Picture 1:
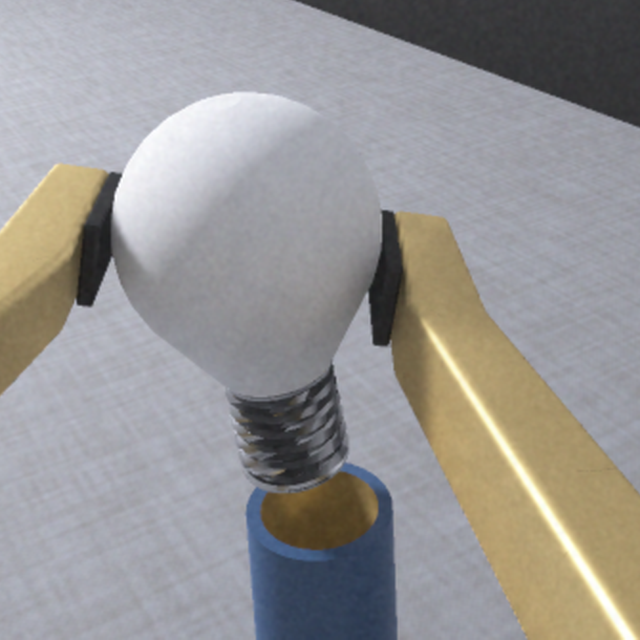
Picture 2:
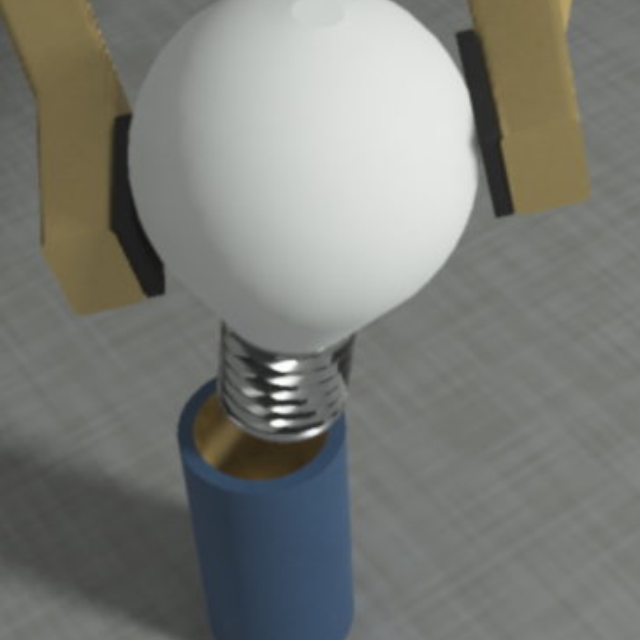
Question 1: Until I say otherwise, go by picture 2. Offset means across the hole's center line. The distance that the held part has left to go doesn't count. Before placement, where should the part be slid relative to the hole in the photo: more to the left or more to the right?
It should be slid more to the left.
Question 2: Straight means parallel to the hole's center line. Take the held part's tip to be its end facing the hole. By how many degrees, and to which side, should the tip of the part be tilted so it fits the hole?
7.1° to the right
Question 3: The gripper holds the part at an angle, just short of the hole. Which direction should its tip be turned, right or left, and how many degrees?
Right, 7.1 degrees
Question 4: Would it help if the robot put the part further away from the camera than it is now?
Yes
